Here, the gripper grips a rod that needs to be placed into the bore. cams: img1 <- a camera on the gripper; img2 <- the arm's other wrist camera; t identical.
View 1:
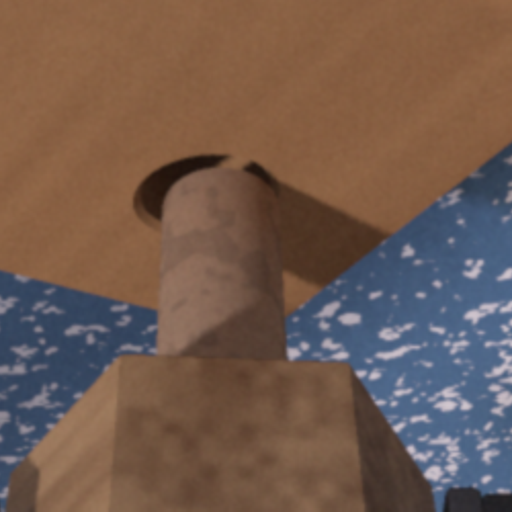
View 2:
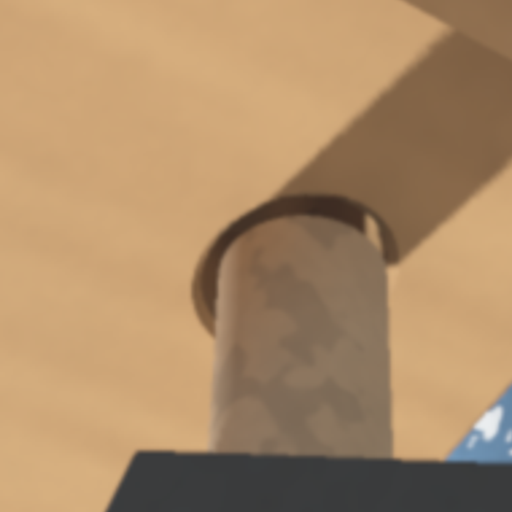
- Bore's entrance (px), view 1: (206, 198)
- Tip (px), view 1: (220, 210)
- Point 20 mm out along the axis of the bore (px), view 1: (238, 498)
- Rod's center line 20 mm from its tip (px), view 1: (222, 477)
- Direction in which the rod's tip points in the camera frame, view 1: [-0.01, -0.58, 0.81]
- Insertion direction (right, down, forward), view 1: [-0.10, -0.74, 0.66]
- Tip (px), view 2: (303, 278)
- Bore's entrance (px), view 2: (296, 278)
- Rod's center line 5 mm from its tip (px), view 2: (302, 361)
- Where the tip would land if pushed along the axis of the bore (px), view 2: (298, 263)
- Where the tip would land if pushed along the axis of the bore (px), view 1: (219, 197)
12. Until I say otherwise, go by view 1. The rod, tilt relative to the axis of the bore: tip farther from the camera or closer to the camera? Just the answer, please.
Farther
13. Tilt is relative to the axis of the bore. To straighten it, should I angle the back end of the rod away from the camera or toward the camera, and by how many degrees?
Away from the camera, 13 degrees
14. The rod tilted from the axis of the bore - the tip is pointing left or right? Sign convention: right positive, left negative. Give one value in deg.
4
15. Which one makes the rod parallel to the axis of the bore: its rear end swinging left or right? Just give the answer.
Right
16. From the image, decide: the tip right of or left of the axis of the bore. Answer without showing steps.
Right
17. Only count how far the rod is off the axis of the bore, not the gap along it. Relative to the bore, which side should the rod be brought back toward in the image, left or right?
Left
